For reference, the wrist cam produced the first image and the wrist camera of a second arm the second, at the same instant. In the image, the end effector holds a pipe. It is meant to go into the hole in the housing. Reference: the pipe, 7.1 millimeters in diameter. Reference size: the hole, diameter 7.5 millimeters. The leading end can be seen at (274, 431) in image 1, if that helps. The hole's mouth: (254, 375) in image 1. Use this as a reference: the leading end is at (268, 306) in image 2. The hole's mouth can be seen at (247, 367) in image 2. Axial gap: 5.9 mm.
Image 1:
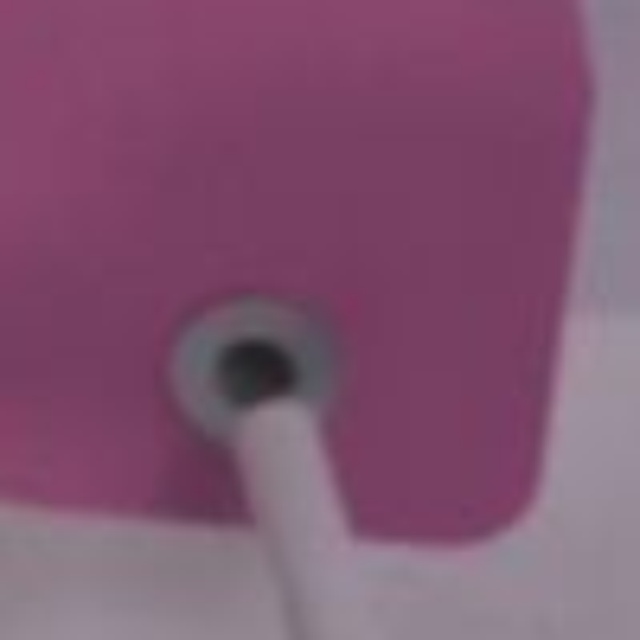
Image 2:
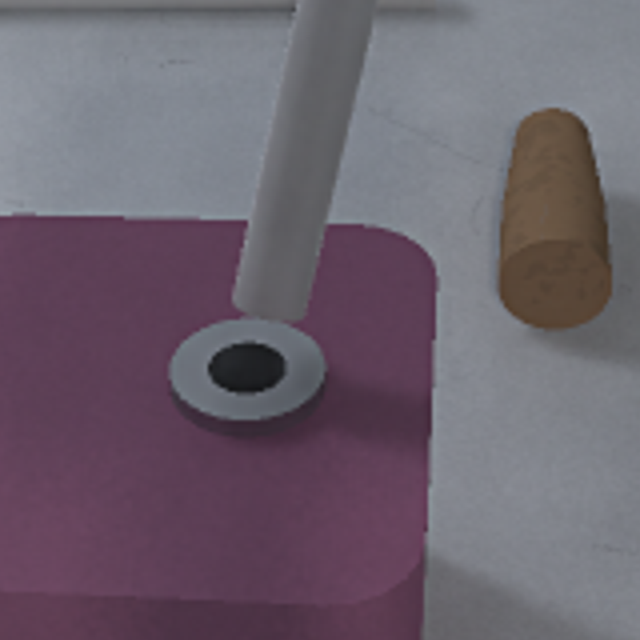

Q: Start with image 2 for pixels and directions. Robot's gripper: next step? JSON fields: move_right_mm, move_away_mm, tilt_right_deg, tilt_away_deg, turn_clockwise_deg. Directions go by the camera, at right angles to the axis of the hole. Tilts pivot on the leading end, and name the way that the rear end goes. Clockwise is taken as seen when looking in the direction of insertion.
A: {"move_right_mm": -2.2, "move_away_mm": -2.0, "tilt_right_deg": -13, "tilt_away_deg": -15, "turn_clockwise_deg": 0}
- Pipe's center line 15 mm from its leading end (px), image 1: (311, 560)
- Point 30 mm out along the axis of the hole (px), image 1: (223, 574)
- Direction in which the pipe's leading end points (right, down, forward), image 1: [-0.19, -0.60, 0.78]
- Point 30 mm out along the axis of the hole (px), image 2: (237, 105)
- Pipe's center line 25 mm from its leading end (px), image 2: (325, 57)
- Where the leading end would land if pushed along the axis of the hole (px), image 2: (270, 353)
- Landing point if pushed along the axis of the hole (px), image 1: (278, 397)

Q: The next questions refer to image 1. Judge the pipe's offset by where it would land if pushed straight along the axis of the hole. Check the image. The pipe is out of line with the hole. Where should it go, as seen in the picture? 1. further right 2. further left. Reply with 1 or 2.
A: 2

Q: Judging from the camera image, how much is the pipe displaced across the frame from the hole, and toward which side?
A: 2.4 mm toward the right
